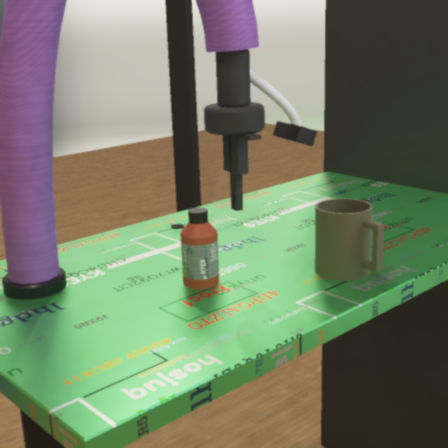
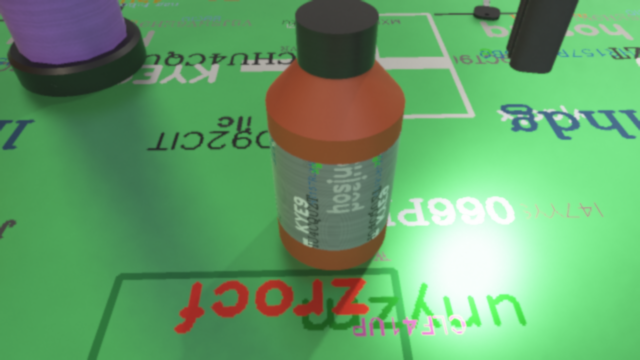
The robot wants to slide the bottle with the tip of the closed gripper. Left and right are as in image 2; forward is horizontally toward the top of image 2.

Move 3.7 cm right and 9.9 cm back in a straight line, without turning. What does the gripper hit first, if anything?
Nothing
